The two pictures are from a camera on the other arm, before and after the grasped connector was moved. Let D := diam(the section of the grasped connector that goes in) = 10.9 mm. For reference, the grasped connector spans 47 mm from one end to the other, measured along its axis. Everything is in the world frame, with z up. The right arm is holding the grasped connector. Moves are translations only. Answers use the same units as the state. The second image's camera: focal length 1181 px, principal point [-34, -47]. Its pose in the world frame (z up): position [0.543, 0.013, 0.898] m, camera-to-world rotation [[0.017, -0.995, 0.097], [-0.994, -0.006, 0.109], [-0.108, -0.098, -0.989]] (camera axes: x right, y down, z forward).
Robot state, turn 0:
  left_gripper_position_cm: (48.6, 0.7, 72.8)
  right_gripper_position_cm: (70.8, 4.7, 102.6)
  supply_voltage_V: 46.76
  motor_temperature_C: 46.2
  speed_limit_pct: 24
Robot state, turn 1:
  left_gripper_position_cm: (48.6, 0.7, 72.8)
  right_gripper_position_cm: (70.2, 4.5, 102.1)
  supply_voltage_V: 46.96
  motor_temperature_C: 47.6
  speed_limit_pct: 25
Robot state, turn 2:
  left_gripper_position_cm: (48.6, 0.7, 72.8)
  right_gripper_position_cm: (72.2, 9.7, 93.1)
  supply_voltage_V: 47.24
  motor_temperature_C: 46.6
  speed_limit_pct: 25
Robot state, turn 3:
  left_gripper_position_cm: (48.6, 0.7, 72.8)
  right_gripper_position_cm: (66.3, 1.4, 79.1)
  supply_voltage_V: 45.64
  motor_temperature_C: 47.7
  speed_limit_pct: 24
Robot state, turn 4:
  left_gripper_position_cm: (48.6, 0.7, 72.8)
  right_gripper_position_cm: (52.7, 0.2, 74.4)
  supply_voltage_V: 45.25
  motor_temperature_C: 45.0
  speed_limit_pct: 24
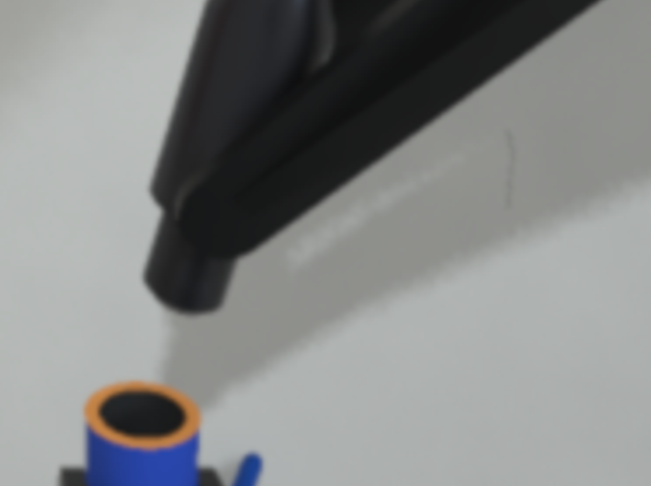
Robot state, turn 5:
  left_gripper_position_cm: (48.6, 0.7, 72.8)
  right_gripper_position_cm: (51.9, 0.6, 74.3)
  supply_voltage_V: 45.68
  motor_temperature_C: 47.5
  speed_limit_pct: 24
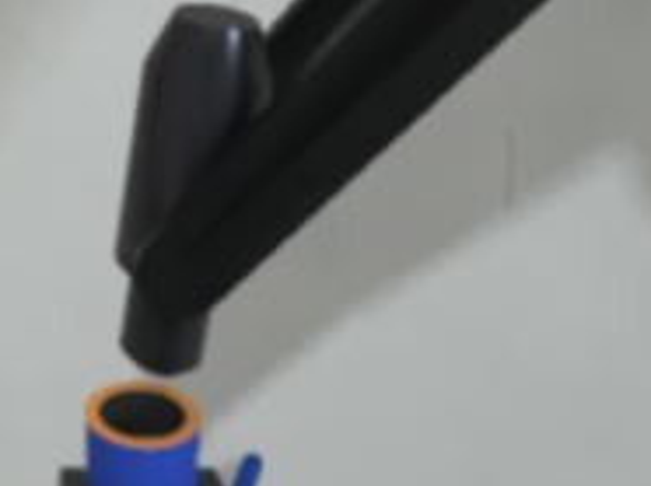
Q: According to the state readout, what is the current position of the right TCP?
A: (51.9, 0.6, 74.3)

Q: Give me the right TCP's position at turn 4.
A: (52.7, 0.2, 74.4)

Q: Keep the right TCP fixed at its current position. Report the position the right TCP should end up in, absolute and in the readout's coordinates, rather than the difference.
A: (51.9, 0.6, 74.3)
